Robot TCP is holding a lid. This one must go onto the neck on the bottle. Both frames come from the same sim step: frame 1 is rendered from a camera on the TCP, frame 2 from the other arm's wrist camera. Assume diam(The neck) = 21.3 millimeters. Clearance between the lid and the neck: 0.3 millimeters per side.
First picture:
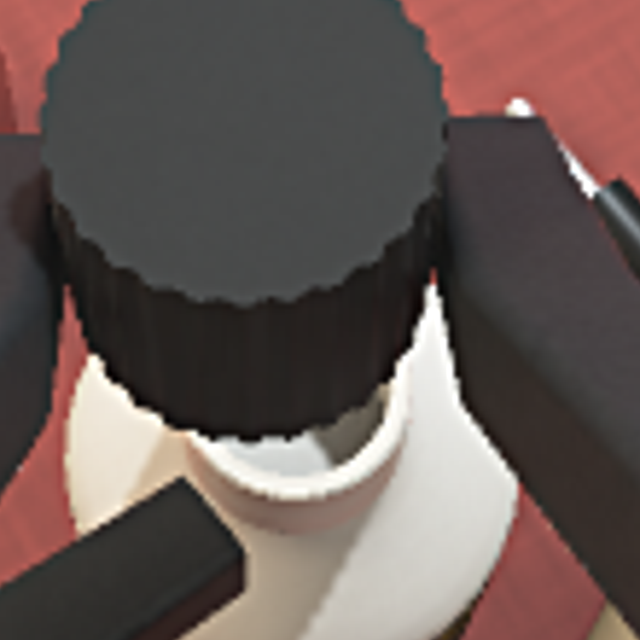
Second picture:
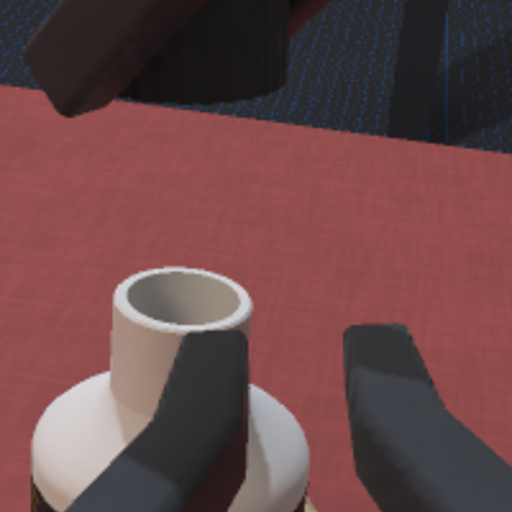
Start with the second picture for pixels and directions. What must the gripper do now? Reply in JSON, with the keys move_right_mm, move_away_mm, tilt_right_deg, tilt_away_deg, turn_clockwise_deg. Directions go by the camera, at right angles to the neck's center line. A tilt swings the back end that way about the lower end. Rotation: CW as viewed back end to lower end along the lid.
{"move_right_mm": 1.5, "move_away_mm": 3.7, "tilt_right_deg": 5, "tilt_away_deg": -3, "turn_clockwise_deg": 0}
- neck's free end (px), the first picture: x=294, y=380
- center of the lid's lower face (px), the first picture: x=249, y=273
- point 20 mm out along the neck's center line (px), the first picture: x=297, y=317
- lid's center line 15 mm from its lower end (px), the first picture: x=245, y=190
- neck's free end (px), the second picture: x=183, y=297
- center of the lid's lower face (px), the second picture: x=189, y=78
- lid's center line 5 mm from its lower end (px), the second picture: x=189, y=41
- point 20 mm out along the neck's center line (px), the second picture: x=192, y=176
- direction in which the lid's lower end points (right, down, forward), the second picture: [-0.01, 0.91, 0.42]
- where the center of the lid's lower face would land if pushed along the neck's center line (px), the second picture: x=172, y=308
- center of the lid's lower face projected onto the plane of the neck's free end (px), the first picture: x=252, y=394
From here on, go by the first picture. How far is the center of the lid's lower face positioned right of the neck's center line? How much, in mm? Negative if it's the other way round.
-3.8
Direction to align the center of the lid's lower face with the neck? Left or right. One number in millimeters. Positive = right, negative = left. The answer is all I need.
3.8
